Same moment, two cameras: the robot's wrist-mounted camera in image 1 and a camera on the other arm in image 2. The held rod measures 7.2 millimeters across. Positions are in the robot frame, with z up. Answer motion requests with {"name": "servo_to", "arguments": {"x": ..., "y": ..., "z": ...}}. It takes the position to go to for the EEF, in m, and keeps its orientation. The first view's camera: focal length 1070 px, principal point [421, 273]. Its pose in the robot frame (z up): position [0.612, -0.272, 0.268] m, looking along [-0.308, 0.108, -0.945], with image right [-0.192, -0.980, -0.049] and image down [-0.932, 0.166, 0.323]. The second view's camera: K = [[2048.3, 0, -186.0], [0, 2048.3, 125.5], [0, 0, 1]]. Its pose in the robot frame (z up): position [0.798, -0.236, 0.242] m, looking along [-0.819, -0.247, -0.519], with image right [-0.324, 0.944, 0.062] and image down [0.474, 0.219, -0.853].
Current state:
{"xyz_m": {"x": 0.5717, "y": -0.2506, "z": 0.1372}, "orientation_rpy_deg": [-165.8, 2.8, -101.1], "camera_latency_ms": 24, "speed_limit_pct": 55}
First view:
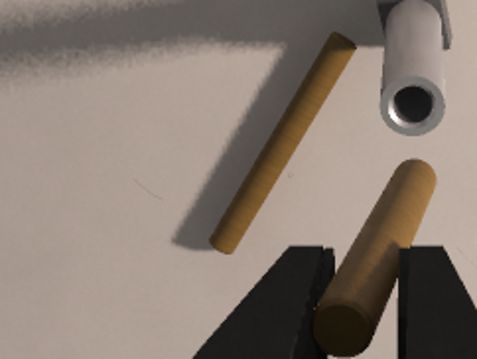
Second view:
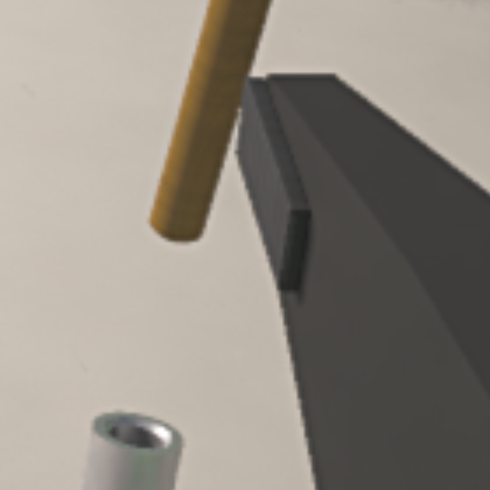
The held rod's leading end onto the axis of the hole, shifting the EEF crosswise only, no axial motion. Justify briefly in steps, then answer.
Now at {"x": 0.5717, "y": -0.2506, "z": 0.1372}
Move by {"x": 0.0001, "y": 0.0007, "z": 0.0000}
x: 0.5717 + 0.0001 = 0.5718
y: -0.2506 + 0.0007 = -0.2499
z: 0.1372 + 0.0000 = 0.1372
Answer: {"name": "servo_to", "arguments": {"x": 0.5718, "y": -0.2499, "z": 0.1372}}
